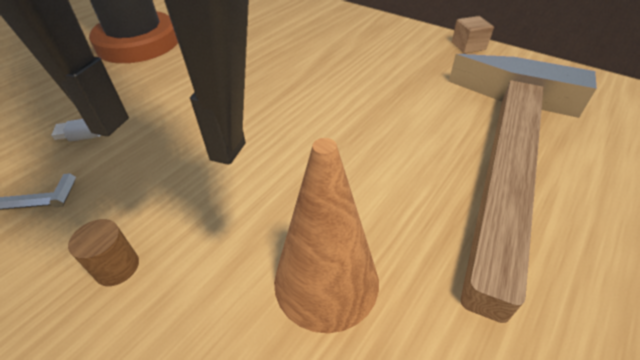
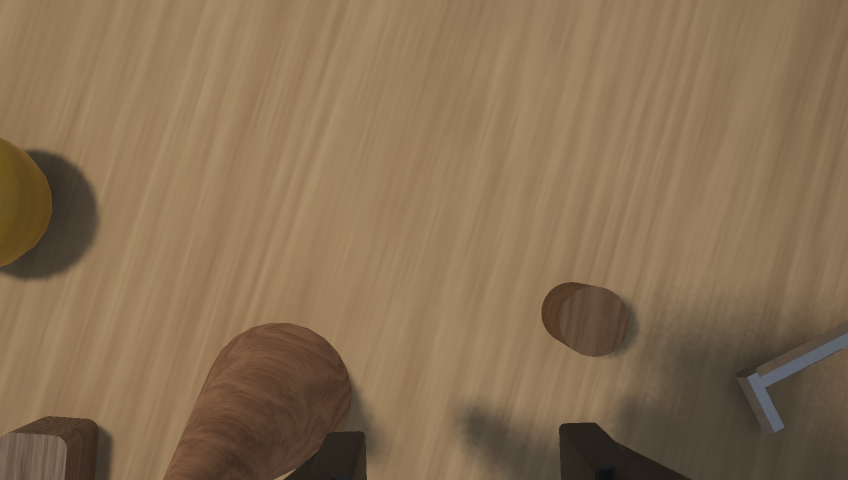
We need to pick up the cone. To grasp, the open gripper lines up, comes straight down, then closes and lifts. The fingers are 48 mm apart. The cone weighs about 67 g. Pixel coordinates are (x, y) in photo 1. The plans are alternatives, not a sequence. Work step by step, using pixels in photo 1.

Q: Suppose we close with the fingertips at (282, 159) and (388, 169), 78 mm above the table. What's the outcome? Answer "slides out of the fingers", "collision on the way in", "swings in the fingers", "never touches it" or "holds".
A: Way in: clear.
The fingers overlap it by 3 mm from their tips.
They meet a corner or a slope.
That's too steep for friction to hold.
Answer: slides out of the fingers

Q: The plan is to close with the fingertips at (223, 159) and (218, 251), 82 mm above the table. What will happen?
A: Way in: clear.
Between the pads: nothing. They close 27 mm to the side of it.
Answer: The fingers miss it, and close on air.
